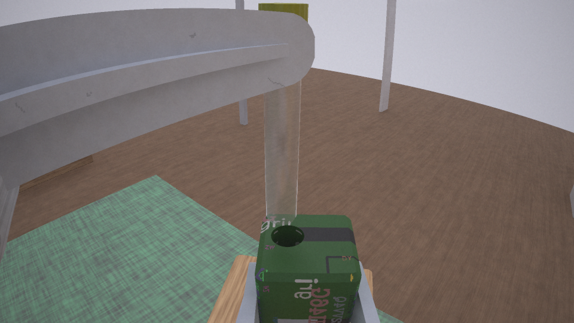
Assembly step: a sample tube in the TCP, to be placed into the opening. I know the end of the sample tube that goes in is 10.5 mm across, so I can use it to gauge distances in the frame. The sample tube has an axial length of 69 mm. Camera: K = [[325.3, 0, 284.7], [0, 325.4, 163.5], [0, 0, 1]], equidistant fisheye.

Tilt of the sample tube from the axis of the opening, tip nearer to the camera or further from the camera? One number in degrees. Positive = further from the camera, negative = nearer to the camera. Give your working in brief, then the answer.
Tip at (281, 216)
50 mm back along its center line: (282, 72)
If it were straight, that would be at (280, 71)
The difference has a component of 0.5 px nearer to the camera
At about 0.77 px/mm, that's 0.5 / 0.77 = 0.6 mm
Its rear end leans asin(0.6 / 50) = 1° that way, so its tip points further from the camera
Final answer: +1
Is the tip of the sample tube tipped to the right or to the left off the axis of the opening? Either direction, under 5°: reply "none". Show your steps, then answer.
Tip at (281, 216)
50 mm back along its center line: (282, 72)
If it were straight, that would be at (280, 71)
The difference has a component of 2.4 px to the right
At about 3.6 px/mm, that's 2.4 / 3.6 = 0.7 mm
Its rear end leans asin(0.7 / 50) = 1° that way, so its tip points to the left
Final answer: none
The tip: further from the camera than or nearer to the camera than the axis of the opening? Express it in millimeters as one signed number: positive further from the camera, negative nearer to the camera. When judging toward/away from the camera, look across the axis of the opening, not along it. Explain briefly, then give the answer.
Tip at (281, 216), opening at (287, 235)
Gap along the axis ≈ 9.7 mm
Pushed straight in, it lands at (281, 237)
Its miss has a component of 1.4 px nearer to the camera
Scale that way ≈ 1.79 px/mm
Offset = 1.4 / 1.79 = 0.8 mm
Final answer: -0.8
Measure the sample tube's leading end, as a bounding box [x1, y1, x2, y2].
[267, 208, 294, 224]
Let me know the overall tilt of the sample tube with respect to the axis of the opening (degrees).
1
